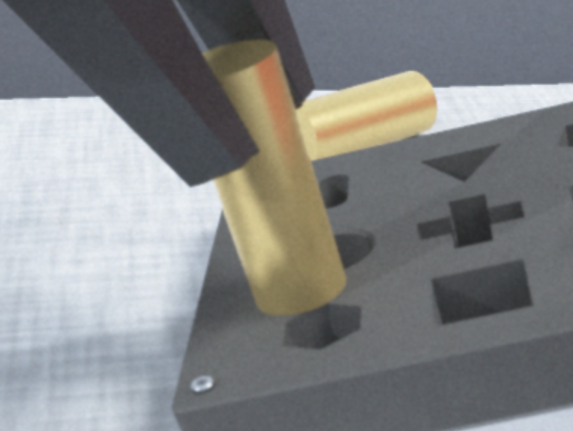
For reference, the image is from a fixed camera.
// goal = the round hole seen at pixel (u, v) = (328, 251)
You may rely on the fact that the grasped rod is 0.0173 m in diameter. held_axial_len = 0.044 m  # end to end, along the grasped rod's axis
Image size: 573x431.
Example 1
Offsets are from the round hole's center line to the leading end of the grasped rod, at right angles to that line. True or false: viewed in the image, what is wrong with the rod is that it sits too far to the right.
False
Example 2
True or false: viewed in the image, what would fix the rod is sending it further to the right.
True
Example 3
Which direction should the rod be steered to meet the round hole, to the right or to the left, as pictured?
It should be steered to the right.
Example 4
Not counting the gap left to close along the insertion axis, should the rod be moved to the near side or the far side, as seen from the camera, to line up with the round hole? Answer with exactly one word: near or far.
far
